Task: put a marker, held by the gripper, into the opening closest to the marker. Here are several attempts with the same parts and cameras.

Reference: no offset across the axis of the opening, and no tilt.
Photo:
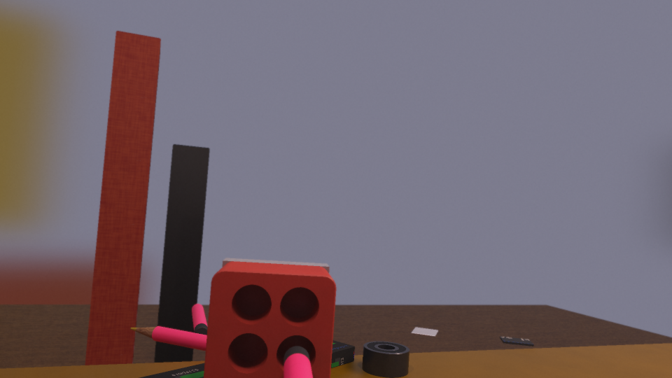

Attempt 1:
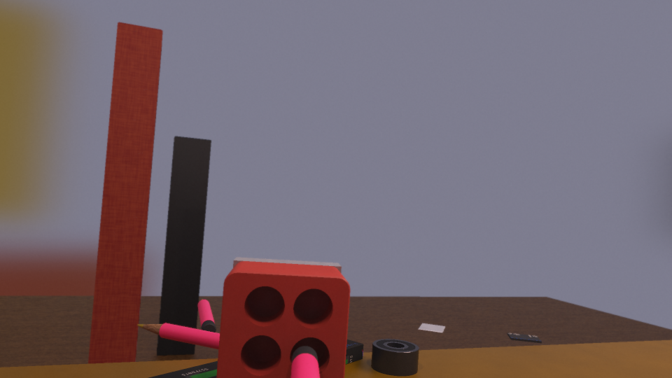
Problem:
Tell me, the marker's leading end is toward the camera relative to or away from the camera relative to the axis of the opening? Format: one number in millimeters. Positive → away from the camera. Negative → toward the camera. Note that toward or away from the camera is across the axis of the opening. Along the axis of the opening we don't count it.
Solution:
-0.6
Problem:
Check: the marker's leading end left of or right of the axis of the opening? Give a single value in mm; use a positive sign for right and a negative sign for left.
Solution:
-2.7
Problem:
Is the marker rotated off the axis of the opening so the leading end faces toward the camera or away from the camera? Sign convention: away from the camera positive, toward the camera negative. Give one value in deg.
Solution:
1
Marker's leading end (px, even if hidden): (304, 358)
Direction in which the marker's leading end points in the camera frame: [-0.07, 0.05, 1.00]

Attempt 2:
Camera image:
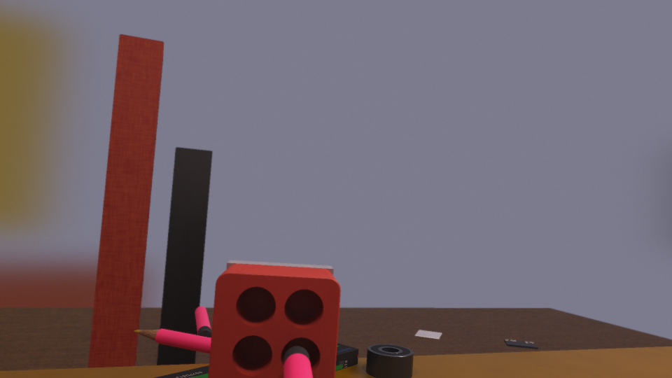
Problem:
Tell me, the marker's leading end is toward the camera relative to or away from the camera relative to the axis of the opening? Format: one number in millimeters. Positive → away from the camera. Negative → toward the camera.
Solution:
-1.2
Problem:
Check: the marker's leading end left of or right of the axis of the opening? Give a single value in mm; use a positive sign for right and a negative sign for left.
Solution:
-2.2
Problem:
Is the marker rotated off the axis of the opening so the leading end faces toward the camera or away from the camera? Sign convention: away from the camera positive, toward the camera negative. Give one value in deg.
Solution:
0
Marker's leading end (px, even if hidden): (296, 358)
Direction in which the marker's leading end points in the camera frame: [-0.11, 0.05, 0.99]

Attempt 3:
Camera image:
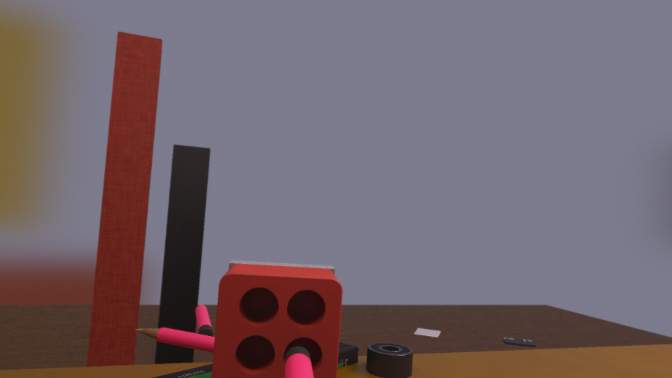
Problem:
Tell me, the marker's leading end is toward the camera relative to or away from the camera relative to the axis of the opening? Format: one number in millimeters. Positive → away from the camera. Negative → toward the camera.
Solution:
-2.0
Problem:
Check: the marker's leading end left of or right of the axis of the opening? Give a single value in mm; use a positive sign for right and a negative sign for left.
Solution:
-3.0
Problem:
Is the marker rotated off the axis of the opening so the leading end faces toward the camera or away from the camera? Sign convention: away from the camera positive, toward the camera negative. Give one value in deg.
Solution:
0
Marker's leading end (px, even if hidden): (297, 358)
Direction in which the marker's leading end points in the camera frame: [-0.10, 0.05, 0.99]

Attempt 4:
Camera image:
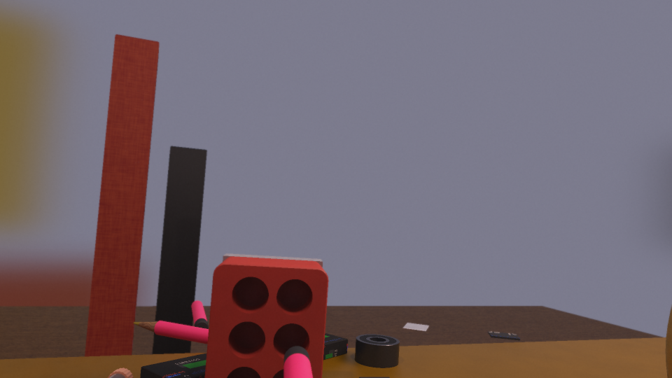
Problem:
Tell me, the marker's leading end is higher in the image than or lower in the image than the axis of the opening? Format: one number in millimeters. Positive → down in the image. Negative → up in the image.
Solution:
1.3
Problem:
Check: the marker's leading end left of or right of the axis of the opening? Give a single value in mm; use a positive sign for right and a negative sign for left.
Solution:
2.0
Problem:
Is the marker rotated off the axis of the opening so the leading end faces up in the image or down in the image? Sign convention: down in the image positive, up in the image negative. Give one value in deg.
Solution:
0
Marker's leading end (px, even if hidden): (296, 358)
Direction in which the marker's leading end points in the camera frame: [-0.11, 0.05, 0.99]

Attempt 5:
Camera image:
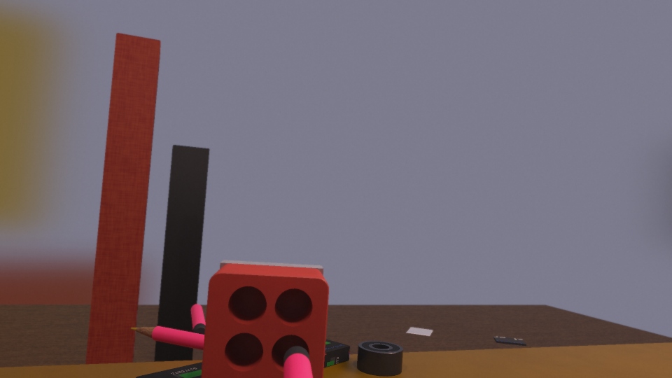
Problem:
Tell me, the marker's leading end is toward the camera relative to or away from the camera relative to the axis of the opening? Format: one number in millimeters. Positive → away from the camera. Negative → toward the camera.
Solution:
-2.2
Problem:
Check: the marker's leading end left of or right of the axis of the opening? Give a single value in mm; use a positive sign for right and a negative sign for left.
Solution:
3.1
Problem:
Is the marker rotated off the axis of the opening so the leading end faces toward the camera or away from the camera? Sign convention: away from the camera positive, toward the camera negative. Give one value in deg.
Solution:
0
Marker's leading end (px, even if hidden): (296, 358)
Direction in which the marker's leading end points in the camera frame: [-0.11, 0.05, 0.99]

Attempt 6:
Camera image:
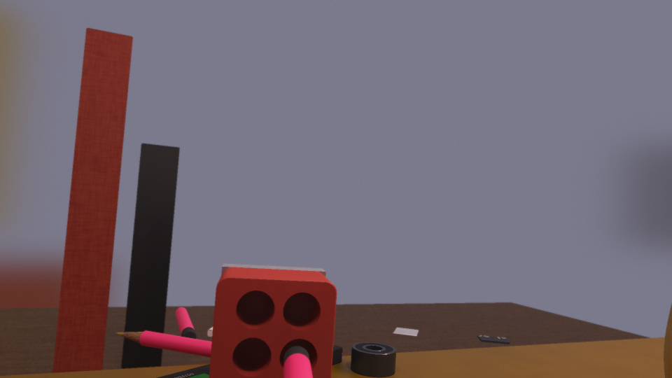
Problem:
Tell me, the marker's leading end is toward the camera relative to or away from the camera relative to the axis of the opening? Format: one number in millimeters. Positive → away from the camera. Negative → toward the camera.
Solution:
-5.0
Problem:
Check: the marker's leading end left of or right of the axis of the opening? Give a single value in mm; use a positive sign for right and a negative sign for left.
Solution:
-1.1
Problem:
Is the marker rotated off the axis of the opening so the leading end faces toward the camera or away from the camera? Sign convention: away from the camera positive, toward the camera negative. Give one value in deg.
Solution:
1
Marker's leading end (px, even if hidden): (296, 358)
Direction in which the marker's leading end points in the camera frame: [-0.11, 0.05, 0.99]

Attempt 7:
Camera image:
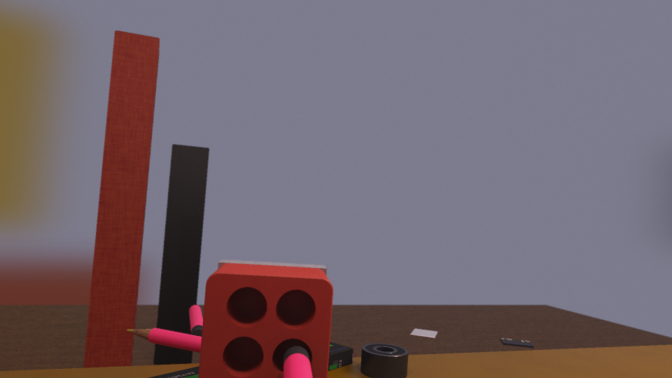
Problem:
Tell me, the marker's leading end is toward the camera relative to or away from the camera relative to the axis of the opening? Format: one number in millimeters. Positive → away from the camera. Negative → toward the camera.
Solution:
-0.4
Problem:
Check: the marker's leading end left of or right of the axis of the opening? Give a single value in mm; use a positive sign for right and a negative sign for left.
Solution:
2.0
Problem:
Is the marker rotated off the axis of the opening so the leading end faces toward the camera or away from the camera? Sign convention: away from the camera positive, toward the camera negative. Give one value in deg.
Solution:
0
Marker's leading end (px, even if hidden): (296, 358)
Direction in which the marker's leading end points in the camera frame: [-0.11, 0.05, 0.99]
